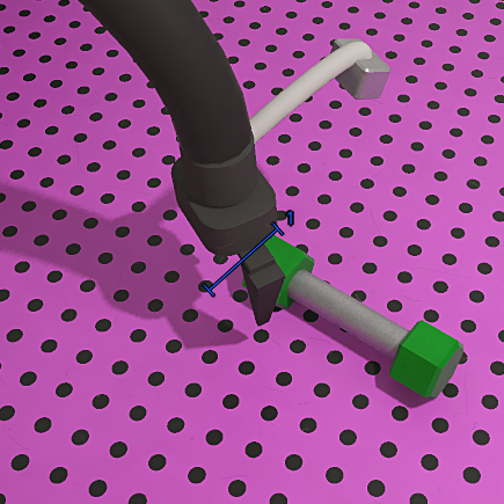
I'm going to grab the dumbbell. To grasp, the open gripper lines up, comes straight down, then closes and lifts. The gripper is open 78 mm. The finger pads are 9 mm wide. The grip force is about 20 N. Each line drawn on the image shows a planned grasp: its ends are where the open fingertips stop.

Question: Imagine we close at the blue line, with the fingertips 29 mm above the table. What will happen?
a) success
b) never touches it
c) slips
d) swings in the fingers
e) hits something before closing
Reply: b
